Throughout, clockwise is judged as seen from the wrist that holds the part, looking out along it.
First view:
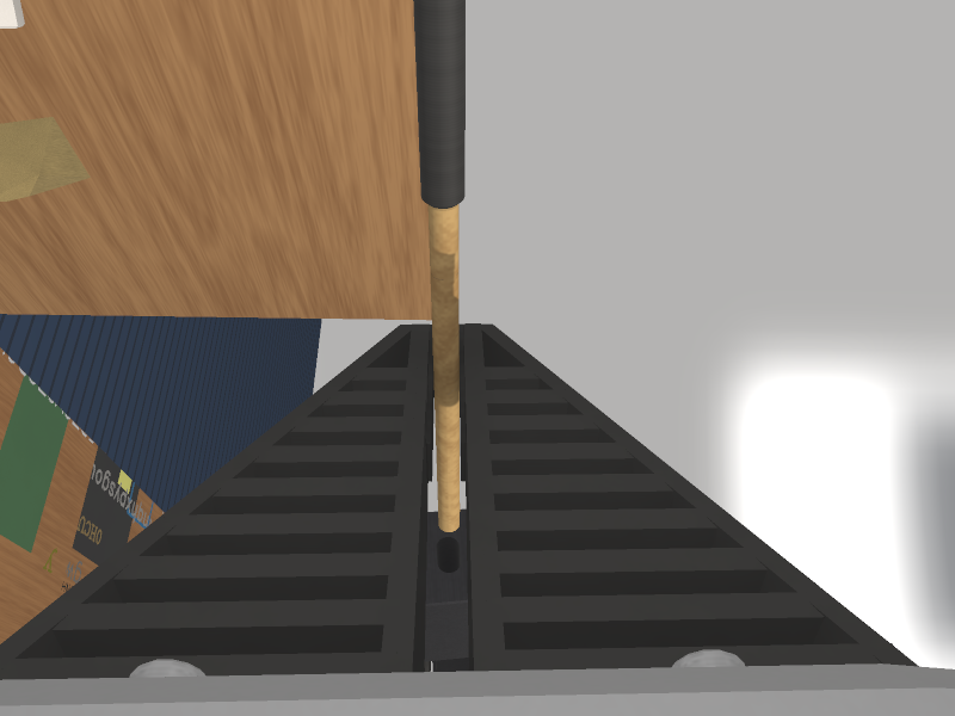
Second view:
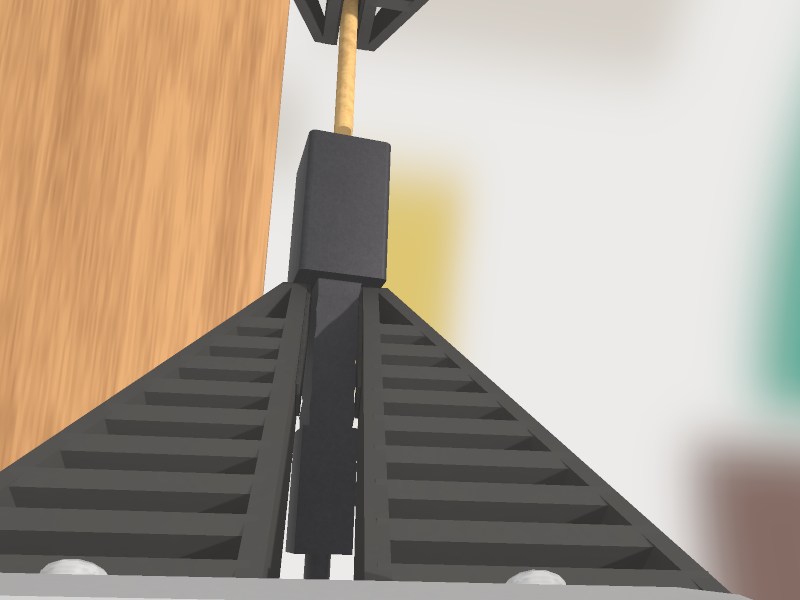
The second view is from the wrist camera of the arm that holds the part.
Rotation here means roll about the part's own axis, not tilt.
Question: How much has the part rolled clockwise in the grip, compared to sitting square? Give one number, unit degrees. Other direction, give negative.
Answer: 11
